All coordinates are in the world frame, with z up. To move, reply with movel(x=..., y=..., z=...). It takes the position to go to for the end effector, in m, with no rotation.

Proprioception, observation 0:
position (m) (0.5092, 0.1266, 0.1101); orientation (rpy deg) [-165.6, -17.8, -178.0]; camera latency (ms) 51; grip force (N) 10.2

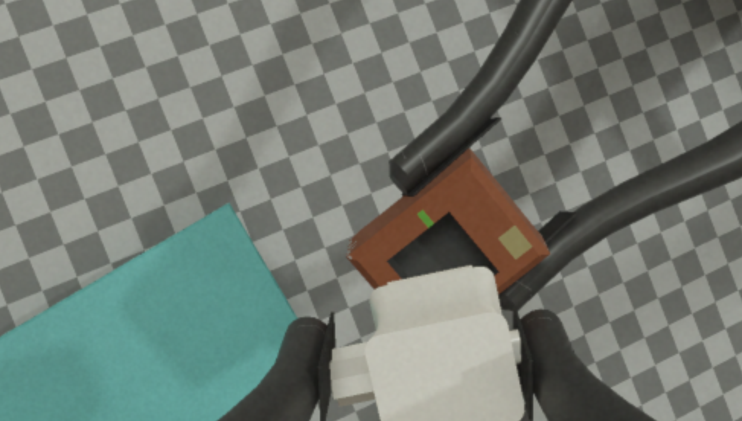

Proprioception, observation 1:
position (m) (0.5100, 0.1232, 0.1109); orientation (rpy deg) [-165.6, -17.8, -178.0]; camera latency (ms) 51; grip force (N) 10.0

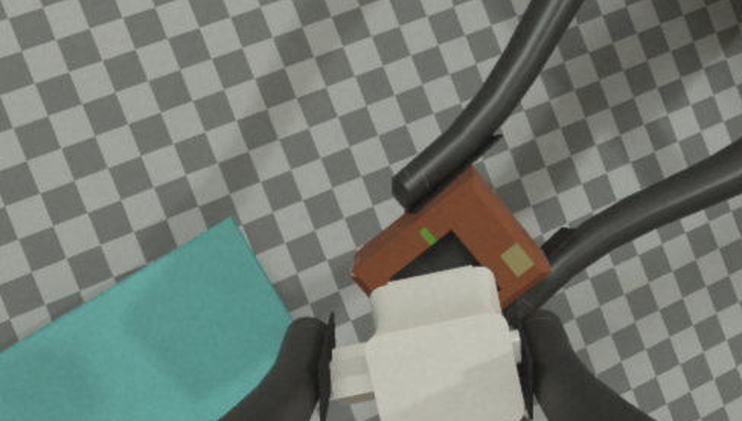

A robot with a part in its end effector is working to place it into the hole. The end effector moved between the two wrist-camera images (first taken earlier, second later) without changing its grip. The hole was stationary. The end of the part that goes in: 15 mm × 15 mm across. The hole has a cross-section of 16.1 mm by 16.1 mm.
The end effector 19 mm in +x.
movel(x=0.5290, y=0.1232, z=0.1109)
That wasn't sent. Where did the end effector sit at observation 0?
(0.5092, 0.1266, 0.1101)
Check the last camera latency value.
51 ms
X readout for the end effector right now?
0.5100
